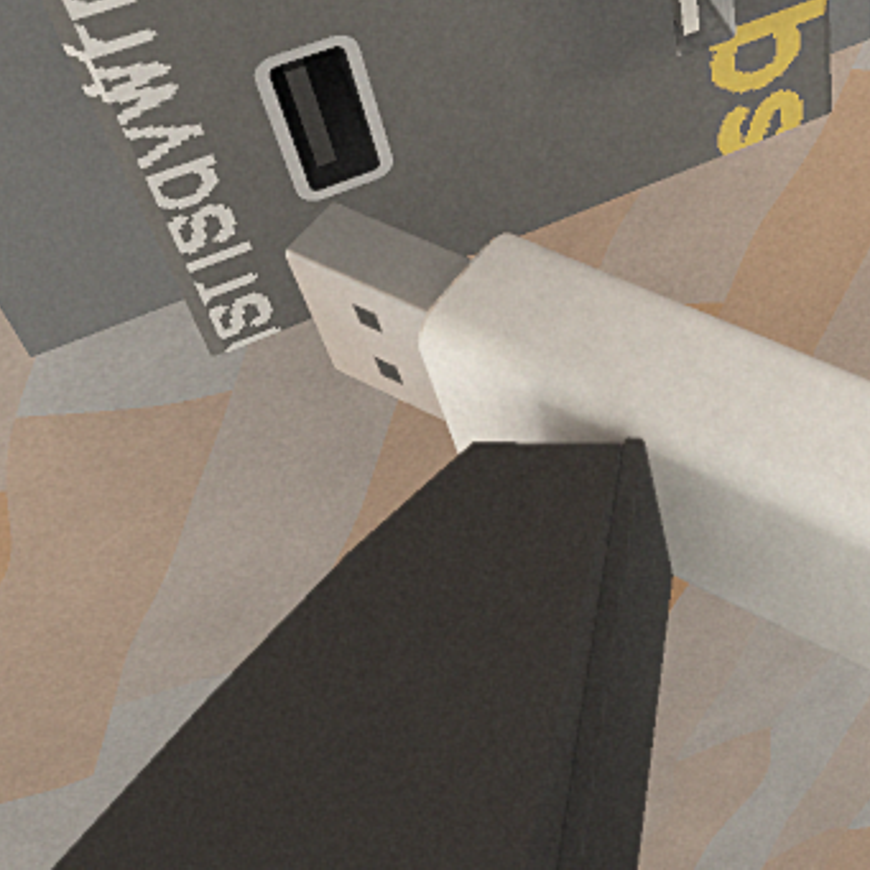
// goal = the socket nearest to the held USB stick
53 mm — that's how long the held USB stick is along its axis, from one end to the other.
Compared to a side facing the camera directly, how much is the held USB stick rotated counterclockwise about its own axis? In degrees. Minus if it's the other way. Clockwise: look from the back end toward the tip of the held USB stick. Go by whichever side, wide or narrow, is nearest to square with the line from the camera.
-26
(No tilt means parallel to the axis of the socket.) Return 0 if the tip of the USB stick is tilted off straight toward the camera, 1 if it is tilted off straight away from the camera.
1
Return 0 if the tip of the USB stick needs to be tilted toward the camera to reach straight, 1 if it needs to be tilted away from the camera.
0
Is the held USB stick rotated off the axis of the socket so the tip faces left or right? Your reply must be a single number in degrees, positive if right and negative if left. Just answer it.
-34
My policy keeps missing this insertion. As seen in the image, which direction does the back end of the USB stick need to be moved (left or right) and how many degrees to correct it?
Left, 34 degrees
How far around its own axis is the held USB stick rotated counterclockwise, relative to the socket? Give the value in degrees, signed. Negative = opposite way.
1
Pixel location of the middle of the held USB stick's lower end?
(333, 286)
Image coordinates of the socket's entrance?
(326, 120)
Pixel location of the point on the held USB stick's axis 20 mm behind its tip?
(592, 402)
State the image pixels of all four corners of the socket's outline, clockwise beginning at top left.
(266, 68), (343, 43), (382, 167), (311, 193)
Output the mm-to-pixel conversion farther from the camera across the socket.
10.3
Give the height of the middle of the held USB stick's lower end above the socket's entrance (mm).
14.9
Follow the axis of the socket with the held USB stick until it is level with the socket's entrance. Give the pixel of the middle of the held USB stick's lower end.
(282, 135)
